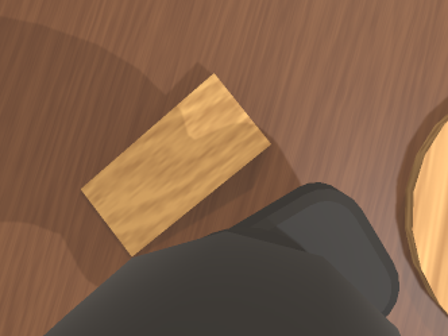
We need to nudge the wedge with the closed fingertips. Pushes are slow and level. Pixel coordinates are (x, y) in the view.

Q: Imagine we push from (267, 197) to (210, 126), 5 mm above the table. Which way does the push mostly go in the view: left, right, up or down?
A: up

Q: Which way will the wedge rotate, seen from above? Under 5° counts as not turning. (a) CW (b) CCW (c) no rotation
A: b
